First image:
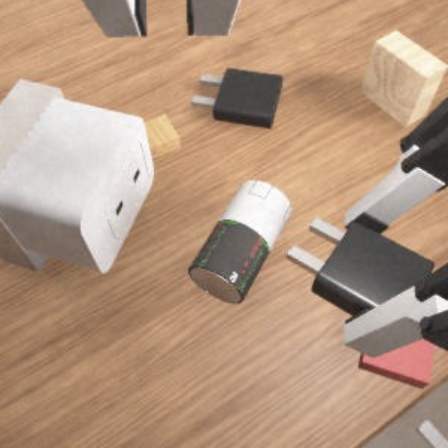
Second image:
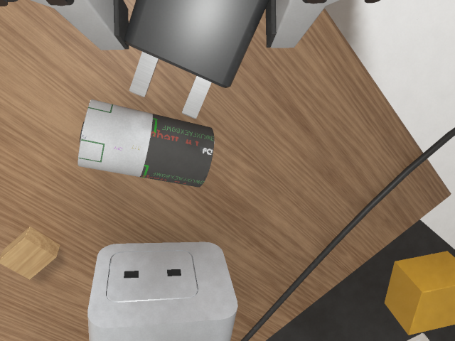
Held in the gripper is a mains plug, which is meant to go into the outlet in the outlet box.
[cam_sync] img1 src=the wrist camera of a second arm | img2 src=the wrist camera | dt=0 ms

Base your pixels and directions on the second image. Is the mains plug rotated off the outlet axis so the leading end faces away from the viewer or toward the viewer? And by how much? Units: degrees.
0 degrees
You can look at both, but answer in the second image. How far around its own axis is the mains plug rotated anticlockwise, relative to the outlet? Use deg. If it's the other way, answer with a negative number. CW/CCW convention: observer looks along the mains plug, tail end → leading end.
-10
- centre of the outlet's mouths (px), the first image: (128, 191)
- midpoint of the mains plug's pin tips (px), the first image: (300, 237)
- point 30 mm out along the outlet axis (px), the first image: (181, 205)
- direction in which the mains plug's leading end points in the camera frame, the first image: [-0.81, -0.46, 0.35]
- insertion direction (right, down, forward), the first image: [-0.94, -0.25, 0.21]
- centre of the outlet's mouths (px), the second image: (153, 273)
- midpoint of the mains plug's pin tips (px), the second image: (163, 104)
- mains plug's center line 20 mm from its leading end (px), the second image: (181, 57)
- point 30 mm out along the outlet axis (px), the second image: (155, 227)
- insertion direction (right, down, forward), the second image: [-0.14, 0.89, 0.44]
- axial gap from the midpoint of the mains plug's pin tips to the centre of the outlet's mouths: 92.0 mm
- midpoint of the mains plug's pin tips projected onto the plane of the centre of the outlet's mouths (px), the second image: (153, 274)
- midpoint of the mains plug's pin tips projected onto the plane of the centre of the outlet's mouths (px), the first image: (127, 190)
